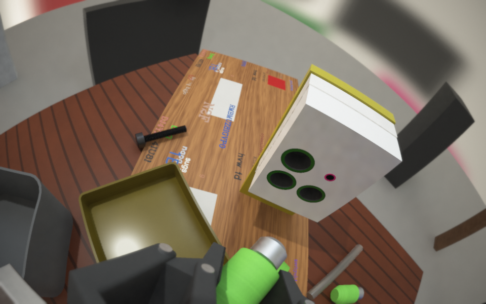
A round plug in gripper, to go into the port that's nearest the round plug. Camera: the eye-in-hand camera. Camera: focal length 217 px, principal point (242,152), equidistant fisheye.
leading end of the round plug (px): (275,245)
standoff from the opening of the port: 56 mm
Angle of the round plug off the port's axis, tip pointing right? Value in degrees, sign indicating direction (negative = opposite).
20
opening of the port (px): (297,161)
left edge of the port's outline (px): (284,158)
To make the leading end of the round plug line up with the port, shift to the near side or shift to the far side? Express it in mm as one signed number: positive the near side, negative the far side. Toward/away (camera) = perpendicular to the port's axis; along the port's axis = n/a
3
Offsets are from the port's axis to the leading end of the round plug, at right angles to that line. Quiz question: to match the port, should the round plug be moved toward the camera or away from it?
Toward it
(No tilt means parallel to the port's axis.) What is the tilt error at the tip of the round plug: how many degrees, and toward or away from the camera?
7° away from the camera
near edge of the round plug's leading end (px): (277,239)
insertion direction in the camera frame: [0.33, -0.69, 0.64]
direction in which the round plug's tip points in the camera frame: [0.64, -0.48, 0.60]
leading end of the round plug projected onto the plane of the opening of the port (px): (297,164)
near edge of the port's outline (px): (299,151)
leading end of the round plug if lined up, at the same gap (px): (276,242)
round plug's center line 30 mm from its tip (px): (236,289)
